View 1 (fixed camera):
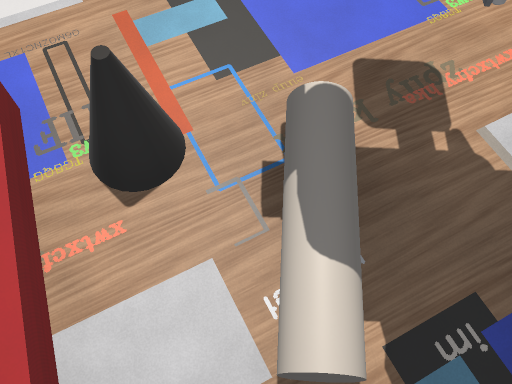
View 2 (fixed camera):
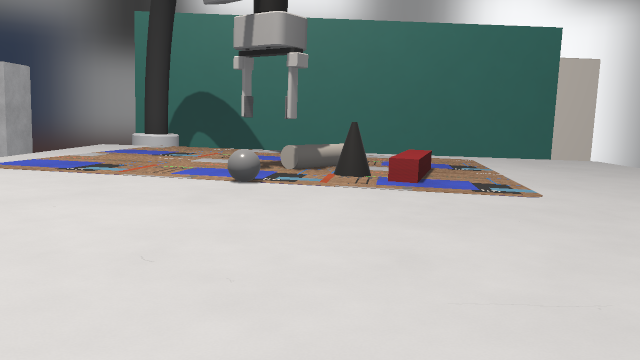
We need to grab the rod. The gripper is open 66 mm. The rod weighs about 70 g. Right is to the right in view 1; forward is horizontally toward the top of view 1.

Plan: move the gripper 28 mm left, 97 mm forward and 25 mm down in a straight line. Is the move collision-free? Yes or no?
Yes
